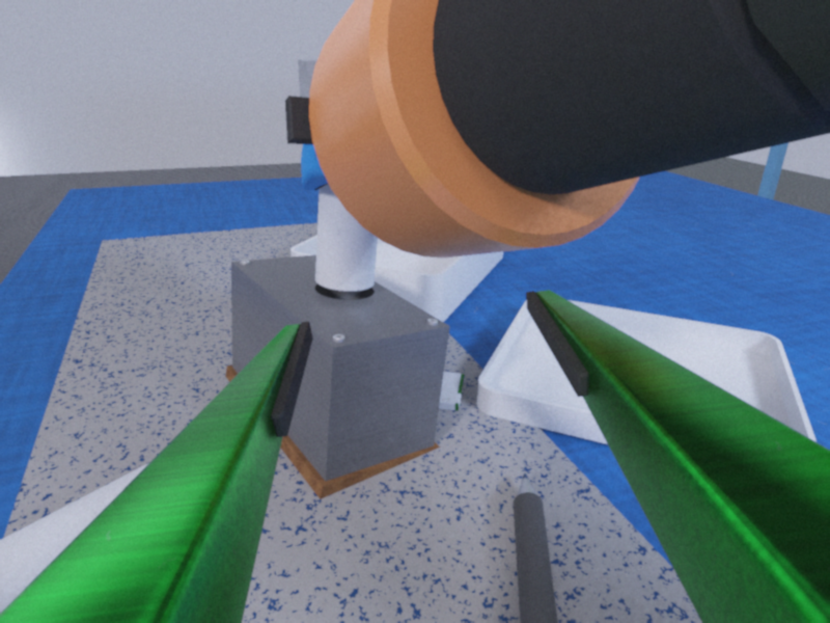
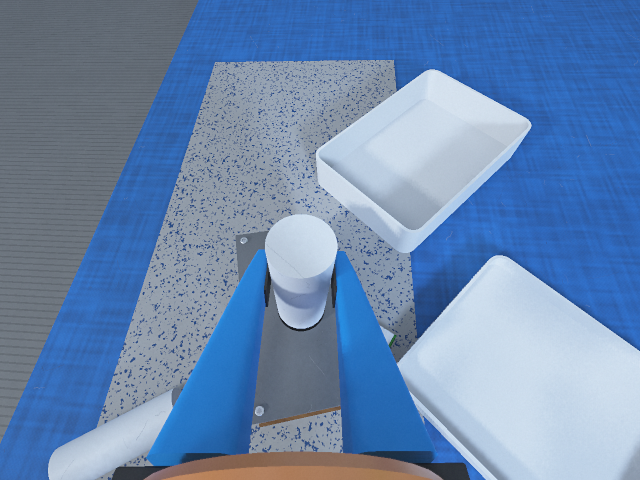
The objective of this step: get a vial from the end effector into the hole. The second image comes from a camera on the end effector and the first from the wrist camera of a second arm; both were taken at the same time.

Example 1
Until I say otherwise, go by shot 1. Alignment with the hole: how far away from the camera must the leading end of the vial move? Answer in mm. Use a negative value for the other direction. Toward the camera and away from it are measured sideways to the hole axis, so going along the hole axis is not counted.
0
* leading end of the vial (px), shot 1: (344, 282)
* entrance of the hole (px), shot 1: (344, 289)
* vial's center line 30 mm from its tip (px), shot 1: (348, 221)
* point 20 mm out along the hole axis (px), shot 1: (347, 249)
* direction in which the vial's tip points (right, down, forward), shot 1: [-0.10, 0.93, 0.36]
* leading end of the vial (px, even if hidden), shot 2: (301, 305)
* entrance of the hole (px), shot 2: (301, 307)
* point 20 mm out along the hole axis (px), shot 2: (301, 296)
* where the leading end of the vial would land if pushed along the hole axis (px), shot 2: (301, 307)
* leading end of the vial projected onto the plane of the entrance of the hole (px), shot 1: (344, 289)
